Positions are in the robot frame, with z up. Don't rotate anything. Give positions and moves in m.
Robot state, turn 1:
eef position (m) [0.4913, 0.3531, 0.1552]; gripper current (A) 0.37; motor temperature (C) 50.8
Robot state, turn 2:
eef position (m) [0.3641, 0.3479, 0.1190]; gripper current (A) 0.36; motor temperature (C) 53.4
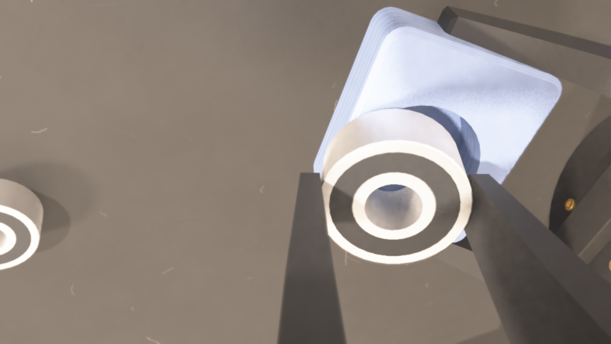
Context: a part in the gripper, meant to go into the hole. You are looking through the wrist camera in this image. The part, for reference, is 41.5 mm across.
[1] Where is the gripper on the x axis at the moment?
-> 0.3641
